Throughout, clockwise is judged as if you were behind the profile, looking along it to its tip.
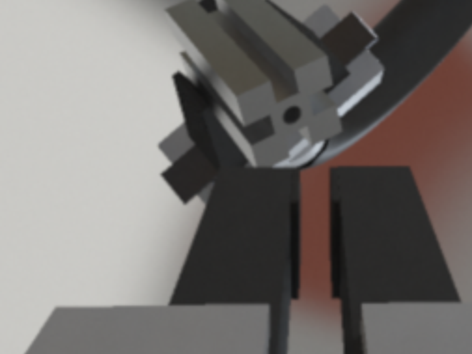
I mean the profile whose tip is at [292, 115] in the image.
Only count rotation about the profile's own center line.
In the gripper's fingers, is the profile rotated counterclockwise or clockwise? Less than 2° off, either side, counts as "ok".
counterclockwise
